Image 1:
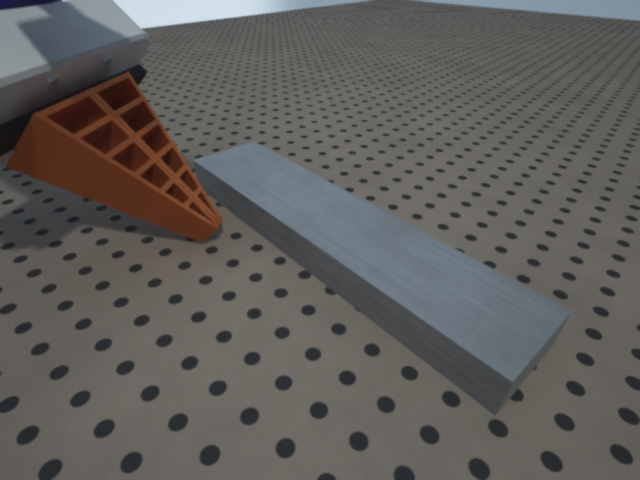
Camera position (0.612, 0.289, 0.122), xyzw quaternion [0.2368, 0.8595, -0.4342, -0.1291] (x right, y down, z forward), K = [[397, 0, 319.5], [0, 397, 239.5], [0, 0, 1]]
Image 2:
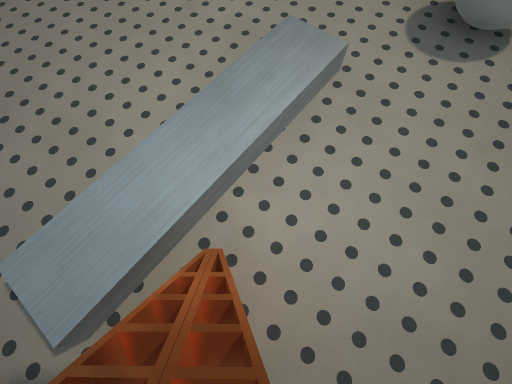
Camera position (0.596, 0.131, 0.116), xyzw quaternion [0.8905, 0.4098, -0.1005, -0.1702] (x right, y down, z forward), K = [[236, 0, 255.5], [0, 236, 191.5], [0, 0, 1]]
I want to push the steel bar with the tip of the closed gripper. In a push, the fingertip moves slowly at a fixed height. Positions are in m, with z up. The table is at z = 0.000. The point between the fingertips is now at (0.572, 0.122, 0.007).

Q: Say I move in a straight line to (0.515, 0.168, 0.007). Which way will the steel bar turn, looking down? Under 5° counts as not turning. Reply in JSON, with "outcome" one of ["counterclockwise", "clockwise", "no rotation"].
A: {"outcome": "no rotation"}

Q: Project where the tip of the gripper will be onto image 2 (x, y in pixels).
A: (220, 128)
